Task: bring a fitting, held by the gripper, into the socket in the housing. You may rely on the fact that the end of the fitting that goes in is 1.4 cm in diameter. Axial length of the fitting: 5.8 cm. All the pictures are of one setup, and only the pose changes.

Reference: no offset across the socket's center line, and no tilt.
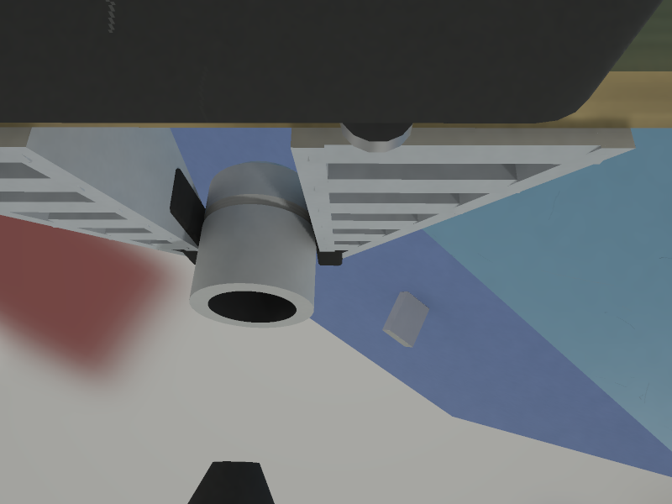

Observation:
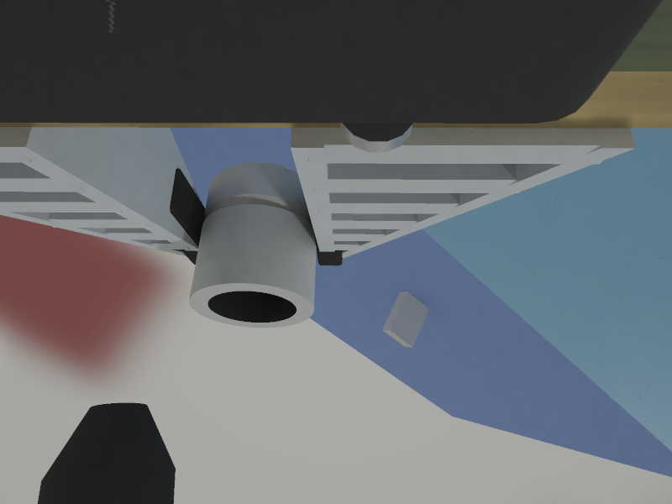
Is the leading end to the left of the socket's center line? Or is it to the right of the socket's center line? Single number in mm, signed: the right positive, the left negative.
-15.8
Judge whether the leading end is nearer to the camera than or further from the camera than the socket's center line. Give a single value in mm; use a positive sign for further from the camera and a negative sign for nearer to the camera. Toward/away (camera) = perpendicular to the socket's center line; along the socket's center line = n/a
-6.2
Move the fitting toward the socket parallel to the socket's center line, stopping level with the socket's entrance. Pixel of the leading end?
(148, 279)
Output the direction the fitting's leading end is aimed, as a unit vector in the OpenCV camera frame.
[-0.09, -0.90, 0.42]

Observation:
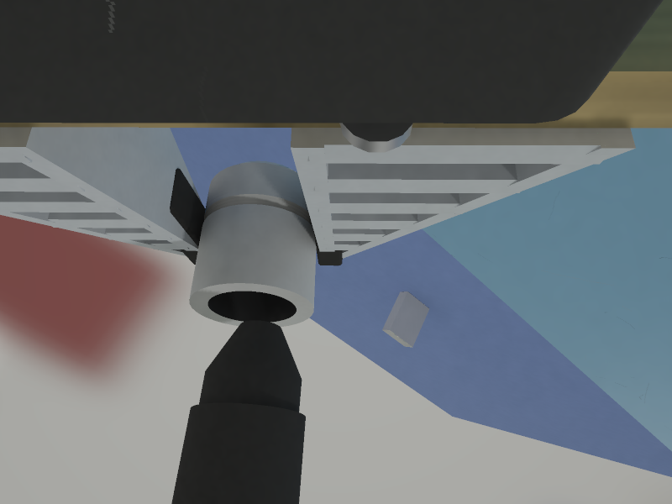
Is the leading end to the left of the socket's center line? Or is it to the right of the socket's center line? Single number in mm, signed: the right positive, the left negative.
1.6
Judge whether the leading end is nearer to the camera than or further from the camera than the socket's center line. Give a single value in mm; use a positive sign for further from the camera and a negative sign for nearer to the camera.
-2.8
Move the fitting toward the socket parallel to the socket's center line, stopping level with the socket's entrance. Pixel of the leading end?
(263, 302)
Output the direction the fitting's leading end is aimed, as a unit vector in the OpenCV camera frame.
[0.05, -0.88, 0.48]

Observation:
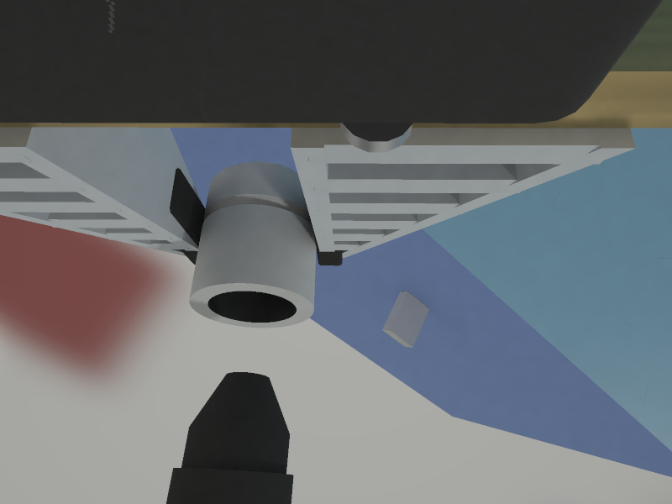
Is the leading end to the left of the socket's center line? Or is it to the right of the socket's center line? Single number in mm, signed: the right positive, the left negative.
0.4
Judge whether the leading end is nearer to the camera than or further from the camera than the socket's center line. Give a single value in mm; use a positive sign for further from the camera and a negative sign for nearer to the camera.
-1.5
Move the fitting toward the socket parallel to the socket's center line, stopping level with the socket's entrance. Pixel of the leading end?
(255, 305)
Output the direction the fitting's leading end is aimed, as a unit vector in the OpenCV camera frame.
[0.05, -0.88, 0.47]
